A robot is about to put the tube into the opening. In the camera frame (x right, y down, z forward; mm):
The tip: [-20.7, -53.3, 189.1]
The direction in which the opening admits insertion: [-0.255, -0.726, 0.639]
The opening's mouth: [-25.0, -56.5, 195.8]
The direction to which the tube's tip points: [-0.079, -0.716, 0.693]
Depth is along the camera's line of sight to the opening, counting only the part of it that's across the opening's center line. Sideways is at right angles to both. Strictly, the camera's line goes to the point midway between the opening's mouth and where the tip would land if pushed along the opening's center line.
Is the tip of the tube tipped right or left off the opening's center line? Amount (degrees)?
10° right
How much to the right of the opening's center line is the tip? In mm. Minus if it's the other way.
+3
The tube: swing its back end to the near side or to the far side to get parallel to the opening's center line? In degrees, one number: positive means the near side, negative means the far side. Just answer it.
-5
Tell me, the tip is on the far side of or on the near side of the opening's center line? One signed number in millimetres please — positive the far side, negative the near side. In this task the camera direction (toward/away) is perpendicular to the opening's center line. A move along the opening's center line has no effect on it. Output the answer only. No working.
-2
